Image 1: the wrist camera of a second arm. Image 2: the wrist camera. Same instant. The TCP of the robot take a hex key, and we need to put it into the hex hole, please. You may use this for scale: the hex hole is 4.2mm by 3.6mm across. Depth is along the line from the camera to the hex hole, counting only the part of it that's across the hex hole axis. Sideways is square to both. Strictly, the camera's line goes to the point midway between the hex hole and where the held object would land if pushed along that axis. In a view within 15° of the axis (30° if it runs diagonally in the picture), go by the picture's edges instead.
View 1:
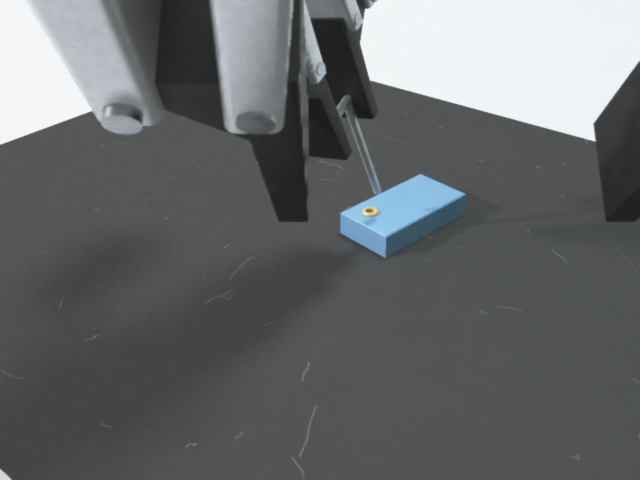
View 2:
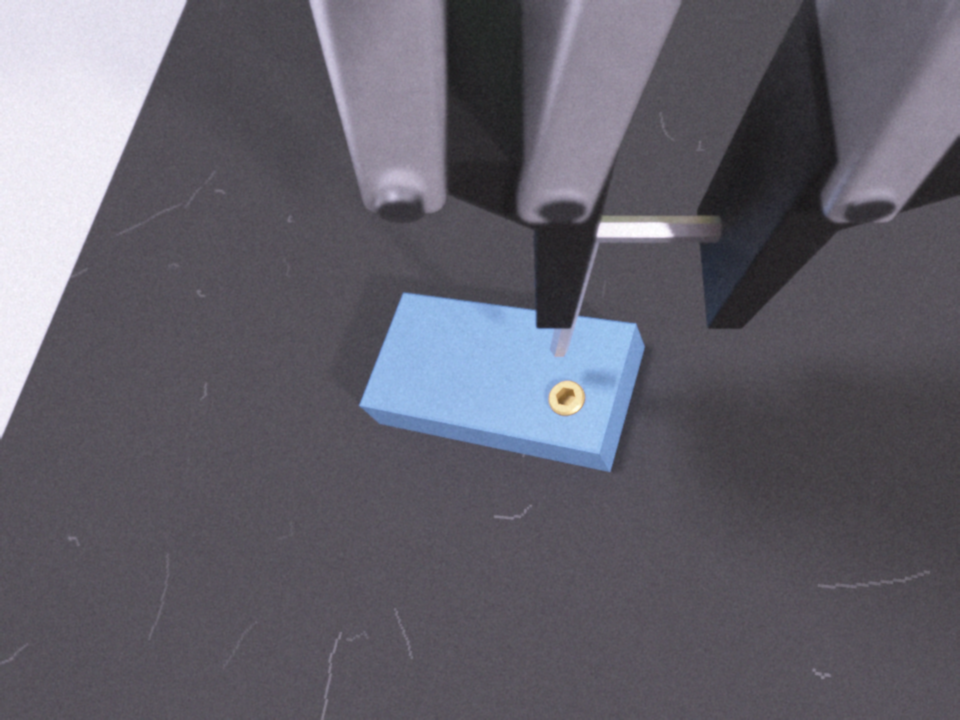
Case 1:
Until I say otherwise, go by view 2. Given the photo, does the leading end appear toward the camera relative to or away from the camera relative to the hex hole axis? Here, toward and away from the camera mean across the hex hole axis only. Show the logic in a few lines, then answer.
View 2: leading end at [558, 349], hex hole at [565, 396]
View 1: leading end at [377, 191], hex hole at [369, 210]
Let g be the gap along the axis, d the offset away from view 2's camera, and s the offset to the right in view 2
s ≈ 3.3 mm
In view 2 it looks 7.9 mm out along the axis: 0.47 g + 0.88 d - 0.02 s = 7.9
In view 1 it looks 8.0 mm out along the axis: 0.86 g - 0.5 s = 8.0
Solving: g = 11.2 mm, d = 3.1 mm
Answer: Away
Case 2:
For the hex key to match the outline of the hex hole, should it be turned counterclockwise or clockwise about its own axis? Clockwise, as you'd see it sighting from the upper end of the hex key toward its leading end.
Clockwise
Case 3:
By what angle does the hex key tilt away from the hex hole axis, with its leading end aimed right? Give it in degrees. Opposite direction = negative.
-13
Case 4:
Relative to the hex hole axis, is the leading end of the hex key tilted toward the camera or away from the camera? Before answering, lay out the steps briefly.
Leading end at [558, 349]
10 mm back along its center line: [563, 330]
If it were straight, that would be at [544, 323]
The difference has a component of 13.5 px toward the camera
At about 4.93 px/mm, that's 13.5 / 4.93 = 2.7 mm
Its upper end leans asin(2.7 / 10) = 16° that way, so its leading end points away from the camera
Answer: Away
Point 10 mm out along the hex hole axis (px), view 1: [370, 190]
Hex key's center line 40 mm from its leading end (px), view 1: [351, 117]
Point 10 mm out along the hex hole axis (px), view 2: [552, 374]
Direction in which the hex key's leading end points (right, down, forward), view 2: [0.00, 0.32, 0.95]
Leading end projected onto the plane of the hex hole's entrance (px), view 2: [573, 375]
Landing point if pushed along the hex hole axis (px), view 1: [377, 214]
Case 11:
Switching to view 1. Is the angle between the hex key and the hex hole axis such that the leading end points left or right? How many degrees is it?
Right, 16°
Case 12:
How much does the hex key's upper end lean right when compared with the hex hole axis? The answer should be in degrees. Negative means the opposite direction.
-16
